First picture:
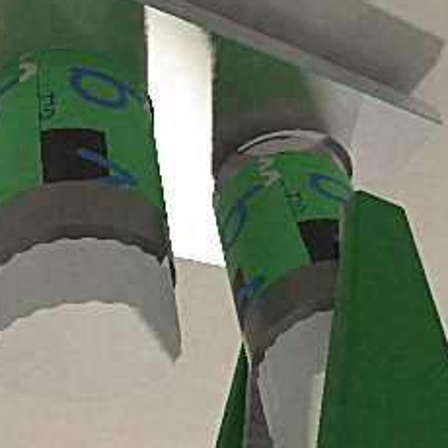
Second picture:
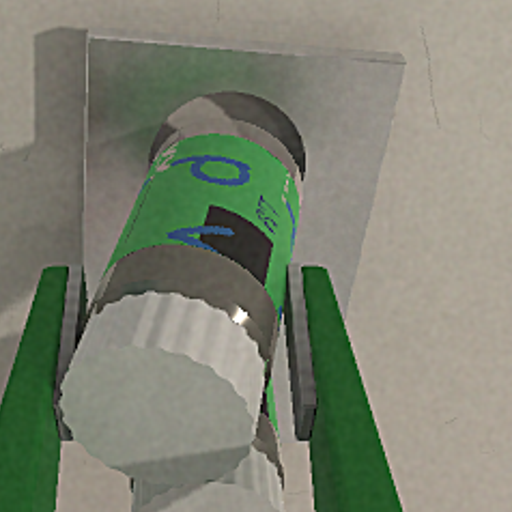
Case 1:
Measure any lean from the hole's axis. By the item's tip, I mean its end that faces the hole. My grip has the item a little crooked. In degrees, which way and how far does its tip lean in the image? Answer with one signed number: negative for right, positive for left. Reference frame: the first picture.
3°

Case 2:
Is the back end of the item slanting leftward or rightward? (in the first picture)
It slants rightward.

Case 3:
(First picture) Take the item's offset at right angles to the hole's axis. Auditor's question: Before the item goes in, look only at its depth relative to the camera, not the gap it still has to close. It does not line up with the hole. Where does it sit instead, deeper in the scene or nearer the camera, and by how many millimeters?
Nearer the camera, 1.2 mm

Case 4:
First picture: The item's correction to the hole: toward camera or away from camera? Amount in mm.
Away from camera, 1.2 mm.

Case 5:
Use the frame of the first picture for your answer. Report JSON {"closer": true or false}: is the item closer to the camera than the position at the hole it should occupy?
{"closer": true}

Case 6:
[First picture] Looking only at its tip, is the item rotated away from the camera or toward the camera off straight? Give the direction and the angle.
Away from the camera, 12°

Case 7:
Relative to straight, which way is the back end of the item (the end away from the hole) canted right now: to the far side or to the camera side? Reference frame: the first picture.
Camera side

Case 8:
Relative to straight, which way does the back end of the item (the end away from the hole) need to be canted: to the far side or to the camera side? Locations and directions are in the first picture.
Far side

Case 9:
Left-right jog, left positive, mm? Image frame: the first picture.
-1.6 mm

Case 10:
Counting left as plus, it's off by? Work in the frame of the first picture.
1.6 mm

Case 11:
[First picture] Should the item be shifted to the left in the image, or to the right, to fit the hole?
It should be shifted to the right.
